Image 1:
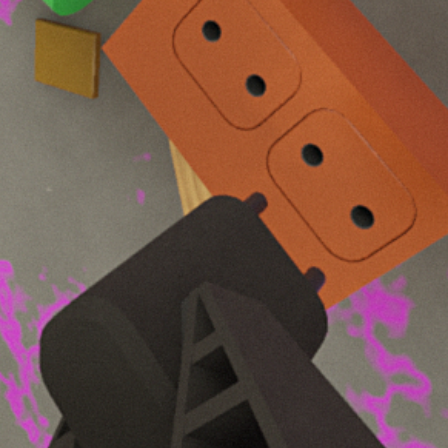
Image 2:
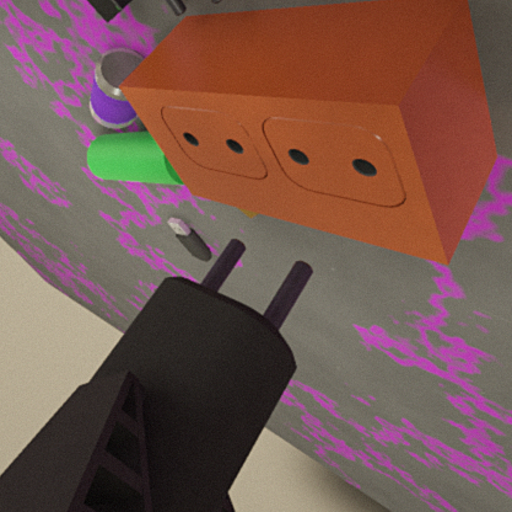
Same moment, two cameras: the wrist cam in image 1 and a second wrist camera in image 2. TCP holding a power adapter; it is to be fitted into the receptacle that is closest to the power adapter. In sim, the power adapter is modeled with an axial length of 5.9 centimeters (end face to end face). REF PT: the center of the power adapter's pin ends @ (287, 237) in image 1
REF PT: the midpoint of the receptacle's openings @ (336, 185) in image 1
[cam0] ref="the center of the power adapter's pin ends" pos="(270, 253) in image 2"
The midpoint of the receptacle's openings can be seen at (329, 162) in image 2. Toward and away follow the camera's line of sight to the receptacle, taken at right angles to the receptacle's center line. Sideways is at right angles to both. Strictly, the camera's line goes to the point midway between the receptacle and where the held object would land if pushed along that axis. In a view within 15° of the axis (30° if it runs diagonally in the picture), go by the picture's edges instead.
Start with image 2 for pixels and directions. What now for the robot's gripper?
It's lined up and straight, so guide it straight in.
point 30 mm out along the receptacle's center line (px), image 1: (287, 238)
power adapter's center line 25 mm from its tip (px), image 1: (231, 297)
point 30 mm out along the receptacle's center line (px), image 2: (270, 254)
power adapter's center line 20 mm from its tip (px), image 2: (223, 326)
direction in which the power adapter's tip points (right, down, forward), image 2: [0.58, -0.70, 0.42]
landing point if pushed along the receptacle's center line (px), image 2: (329, 162)
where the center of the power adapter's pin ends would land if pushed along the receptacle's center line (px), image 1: (336, 185)
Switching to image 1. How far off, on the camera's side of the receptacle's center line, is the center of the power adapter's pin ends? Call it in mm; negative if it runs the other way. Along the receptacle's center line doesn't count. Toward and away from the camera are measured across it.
0.0
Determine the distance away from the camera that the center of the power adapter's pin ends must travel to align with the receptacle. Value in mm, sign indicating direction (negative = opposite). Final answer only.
0.0
